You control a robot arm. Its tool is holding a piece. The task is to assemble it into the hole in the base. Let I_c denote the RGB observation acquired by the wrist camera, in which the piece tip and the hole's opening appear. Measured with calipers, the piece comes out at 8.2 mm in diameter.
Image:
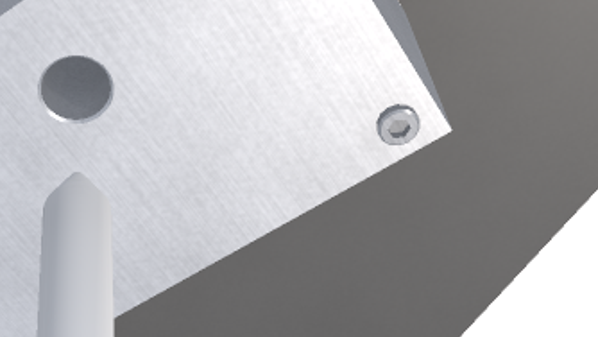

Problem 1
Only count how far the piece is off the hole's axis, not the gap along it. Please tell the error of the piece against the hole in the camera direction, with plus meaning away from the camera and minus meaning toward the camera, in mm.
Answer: +1 mm

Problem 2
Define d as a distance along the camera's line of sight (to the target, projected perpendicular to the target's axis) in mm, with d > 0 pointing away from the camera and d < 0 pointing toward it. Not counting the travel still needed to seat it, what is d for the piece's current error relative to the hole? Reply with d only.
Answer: 1

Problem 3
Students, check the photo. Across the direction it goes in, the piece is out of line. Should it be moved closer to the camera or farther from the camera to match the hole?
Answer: Closer
